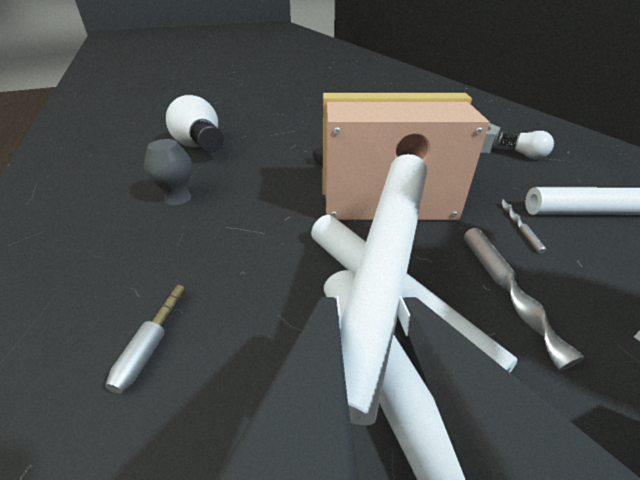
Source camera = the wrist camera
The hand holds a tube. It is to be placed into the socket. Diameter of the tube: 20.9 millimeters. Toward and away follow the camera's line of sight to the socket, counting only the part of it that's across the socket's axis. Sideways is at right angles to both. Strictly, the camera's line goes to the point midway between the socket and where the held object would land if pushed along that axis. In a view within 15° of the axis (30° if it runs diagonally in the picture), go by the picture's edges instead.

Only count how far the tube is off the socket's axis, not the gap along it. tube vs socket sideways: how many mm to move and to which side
7 mm, right
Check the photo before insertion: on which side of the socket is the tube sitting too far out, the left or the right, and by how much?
The left, 7 mm
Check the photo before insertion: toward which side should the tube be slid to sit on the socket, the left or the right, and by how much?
The right, 7 mm
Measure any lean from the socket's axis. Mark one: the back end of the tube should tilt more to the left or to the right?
right
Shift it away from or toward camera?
Away
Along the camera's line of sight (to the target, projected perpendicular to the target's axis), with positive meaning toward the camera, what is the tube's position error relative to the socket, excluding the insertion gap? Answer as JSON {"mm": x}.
{"mm": 9}
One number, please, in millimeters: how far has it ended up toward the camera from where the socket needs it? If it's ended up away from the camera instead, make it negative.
+9 mm
